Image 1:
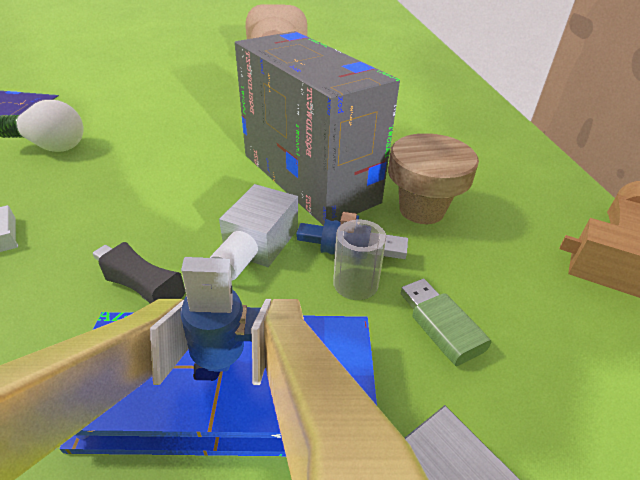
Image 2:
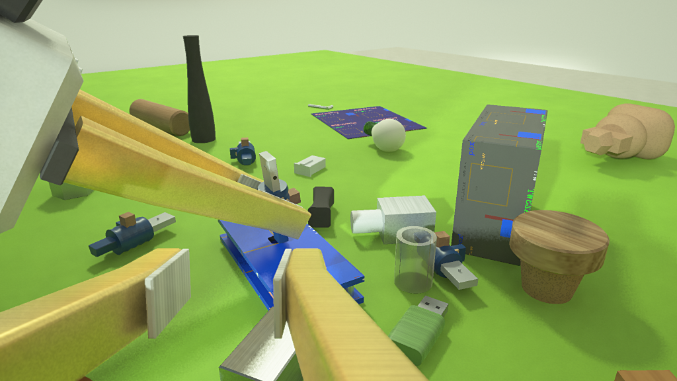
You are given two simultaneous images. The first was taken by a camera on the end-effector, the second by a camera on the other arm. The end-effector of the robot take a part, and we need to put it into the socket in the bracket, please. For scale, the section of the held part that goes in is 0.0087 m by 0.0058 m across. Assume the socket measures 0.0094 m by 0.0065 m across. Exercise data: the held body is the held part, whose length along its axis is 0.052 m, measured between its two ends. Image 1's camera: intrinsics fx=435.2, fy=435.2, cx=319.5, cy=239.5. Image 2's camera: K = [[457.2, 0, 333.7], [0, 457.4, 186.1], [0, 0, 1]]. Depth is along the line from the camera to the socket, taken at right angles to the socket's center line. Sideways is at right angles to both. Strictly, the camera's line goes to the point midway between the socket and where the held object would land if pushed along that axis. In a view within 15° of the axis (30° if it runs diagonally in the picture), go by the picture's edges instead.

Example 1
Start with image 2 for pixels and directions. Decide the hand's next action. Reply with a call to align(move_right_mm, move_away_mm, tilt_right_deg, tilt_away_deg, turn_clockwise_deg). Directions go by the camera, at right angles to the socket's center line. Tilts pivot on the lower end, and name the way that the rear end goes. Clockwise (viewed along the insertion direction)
align(-3.2, 2.8, 5, 7, 2)
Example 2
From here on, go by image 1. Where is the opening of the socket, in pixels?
[207, 371]
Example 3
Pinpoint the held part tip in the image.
[219, 363]
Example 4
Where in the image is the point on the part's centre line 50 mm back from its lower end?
[206, 269]
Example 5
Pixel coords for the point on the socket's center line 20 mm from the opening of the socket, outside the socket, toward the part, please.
[197, 333]
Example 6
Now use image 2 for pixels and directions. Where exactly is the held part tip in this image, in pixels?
[281, 239]
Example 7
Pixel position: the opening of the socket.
[275, 239]
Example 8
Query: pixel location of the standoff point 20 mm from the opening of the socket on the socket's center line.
[273, 207]
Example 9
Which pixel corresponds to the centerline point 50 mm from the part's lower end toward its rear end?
[267, 159]
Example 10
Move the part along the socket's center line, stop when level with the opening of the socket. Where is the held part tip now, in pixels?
[281, 241]
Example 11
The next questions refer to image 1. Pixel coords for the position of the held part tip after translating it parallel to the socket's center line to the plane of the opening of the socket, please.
[219, 366]
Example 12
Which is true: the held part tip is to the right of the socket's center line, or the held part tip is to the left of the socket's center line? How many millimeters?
Right, 4 mm
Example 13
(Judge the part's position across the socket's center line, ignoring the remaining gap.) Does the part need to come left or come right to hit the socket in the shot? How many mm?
Left, 4 mm
